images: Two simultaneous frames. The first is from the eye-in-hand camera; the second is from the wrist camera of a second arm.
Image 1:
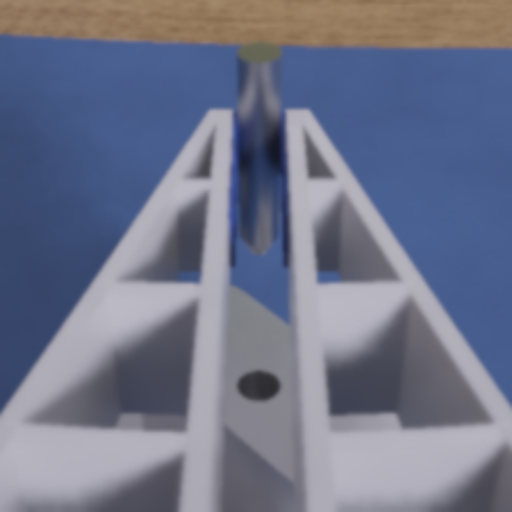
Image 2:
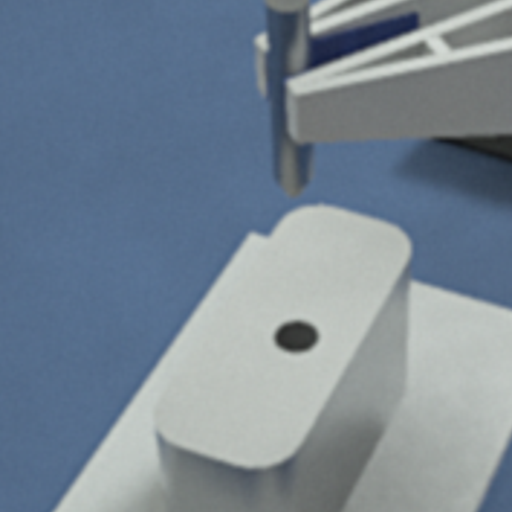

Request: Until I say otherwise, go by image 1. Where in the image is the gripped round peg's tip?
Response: (259, 250)
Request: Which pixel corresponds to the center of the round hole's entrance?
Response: (258, 385)
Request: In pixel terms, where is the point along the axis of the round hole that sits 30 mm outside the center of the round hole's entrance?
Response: (259, 266)
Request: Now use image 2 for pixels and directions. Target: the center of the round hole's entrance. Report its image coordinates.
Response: (296, 336)
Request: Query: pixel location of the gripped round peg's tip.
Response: (293, 192)
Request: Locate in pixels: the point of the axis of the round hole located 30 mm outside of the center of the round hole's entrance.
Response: (291, 211)
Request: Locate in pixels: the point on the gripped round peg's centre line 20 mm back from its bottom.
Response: (290, 94)
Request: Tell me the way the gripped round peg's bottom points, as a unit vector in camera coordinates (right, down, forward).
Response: [-0.08, 0.71, 0.70]
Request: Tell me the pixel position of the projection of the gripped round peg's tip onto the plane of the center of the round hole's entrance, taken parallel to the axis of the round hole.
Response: (299, 335)
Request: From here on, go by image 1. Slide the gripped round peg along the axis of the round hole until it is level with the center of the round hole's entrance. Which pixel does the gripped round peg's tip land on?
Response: (258, 388)
